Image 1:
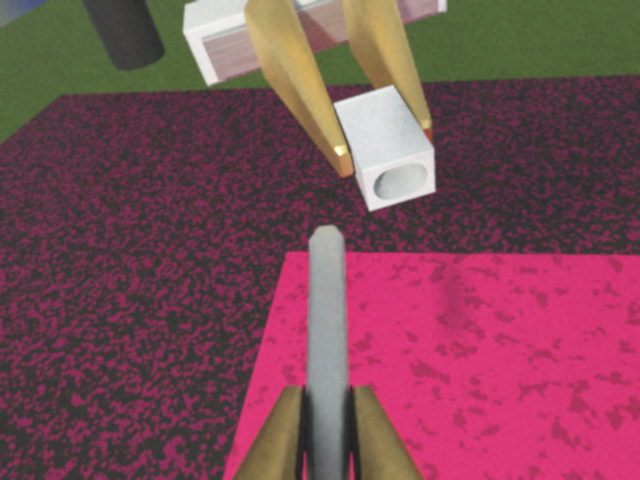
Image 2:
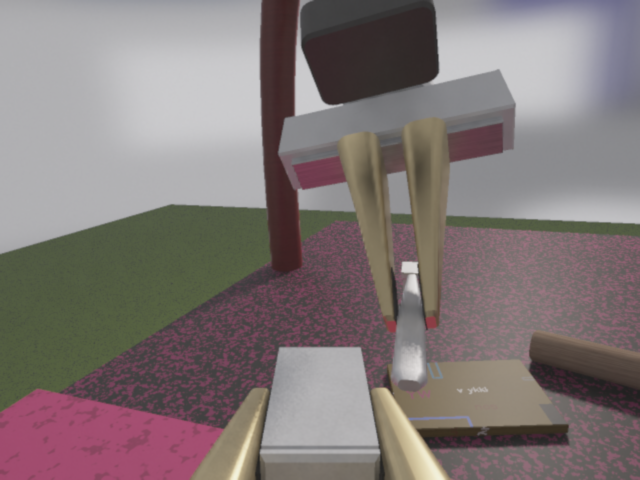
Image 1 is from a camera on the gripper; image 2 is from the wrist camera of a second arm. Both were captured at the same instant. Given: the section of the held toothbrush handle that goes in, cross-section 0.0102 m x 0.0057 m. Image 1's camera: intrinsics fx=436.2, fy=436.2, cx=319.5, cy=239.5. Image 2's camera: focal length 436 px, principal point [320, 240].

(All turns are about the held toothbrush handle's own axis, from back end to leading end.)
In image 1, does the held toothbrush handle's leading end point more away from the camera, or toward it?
away
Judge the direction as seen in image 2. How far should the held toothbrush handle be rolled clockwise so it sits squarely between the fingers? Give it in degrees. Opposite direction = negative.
-10.9
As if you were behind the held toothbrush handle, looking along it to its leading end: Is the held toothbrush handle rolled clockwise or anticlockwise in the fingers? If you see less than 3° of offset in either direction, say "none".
anticlockwise
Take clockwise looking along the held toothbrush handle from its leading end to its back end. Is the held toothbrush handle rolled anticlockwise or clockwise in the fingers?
clockwise
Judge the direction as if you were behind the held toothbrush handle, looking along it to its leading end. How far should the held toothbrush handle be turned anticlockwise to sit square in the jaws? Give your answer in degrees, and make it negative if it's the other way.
-10.9
